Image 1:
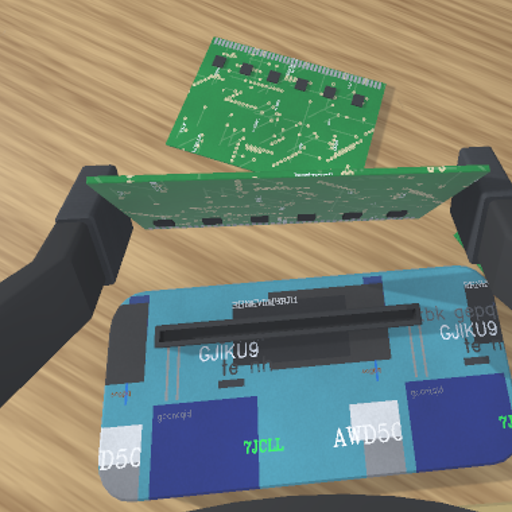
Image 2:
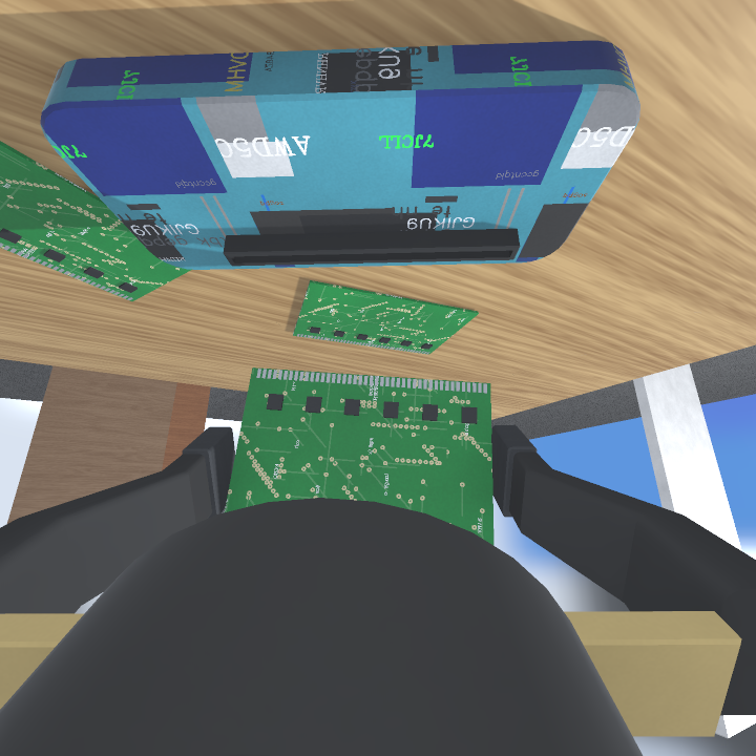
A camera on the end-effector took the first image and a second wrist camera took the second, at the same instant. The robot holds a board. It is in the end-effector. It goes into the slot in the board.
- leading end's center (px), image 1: (286, 221)
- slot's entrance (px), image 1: (289, 325)
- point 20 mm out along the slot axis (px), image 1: (287, 325)
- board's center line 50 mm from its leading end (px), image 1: (294, 183)
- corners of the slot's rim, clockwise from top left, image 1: (160, 330), (414, 308), (415, 319), (160, 342)
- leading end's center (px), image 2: (370, 375)
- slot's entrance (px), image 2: (370, 257)
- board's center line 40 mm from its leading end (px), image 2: (360, 486)
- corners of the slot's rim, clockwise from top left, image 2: (231, 256), (512, 250), (508, 257), (235, 263)
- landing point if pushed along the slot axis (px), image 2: (371, 304)
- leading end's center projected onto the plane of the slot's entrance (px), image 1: (289, 235)
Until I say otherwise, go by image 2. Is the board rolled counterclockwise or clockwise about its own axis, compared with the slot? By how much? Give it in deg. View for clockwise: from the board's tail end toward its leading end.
clockwise, 1.3°
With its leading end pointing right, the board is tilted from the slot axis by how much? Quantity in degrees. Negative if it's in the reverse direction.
4.4
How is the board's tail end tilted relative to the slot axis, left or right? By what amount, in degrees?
left, 4.4°
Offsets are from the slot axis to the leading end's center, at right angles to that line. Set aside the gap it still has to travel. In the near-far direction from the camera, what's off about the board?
It's too far from the camera.
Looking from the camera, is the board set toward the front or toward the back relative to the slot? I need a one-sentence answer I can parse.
It is set toward the back.
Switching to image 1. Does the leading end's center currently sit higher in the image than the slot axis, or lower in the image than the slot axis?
higher
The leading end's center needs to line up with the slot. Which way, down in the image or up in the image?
down
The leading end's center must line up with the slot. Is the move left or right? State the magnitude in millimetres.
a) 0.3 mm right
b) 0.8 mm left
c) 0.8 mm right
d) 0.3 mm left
c
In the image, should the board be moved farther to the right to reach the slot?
Yes
